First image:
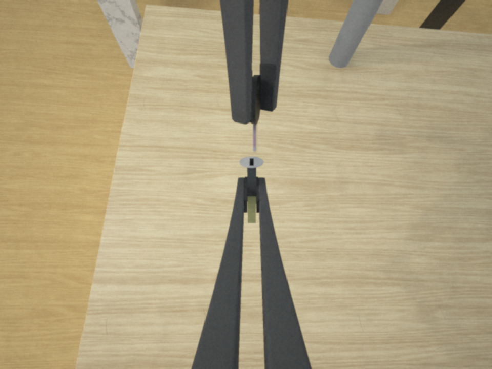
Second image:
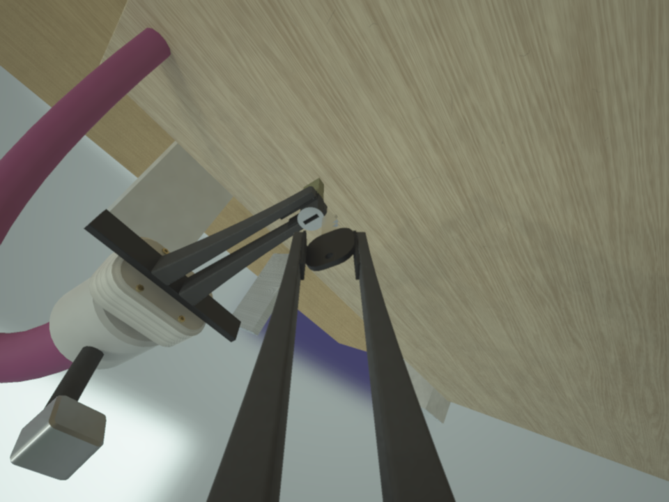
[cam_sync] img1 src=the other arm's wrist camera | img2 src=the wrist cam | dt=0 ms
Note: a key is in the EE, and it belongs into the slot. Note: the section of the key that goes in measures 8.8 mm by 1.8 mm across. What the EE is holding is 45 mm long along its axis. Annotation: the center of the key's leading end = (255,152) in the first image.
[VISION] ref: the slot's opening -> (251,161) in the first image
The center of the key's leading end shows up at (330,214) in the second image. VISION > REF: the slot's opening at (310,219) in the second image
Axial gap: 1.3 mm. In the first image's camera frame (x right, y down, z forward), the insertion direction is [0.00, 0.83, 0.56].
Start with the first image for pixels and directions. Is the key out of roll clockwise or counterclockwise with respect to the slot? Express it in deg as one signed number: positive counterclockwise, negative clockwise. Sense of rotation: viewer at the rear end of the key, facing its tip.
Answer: -8.7
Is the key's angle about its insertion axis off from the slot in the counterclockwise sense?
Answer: No.
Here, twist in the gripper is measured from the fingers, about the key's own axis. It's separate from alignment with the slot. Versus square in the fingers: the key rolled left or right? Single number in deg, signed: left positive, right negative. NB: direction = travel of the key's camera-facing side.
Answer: -24.1
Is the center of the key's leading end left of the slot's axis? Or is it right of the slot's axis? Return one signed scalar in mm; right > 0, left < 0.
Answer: 2.3
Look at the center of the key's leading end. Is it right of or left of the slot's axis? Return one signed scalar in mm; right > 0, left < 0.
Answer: 2.3
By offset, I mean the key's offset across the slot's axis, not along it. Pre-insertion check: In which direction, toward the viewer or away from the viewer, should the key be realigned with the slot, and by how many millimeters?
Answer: Toward the viewer, 11.1 mm
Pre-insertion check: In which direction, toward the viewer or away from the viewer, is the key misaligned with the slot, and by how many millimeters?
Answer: Away from the viewer, 11.1 mm
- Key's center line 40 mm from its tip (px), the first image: (255,85)
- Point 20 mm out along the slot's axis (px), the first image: (251,130)
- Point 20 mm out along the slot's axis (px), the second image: (309,239)
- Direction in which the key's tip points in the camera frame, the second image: [-0.03, -0.60, 0.80]
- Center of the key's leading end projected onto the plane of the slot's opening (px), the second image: (330,212)
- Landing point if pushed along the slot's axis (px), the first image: (255,154)
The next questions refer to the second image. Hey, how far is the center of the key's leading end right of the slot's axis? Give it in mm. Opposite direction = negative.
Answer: 10.3
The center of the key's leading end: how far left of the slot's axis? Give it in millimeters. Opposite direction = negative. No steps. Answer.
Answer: -10.3
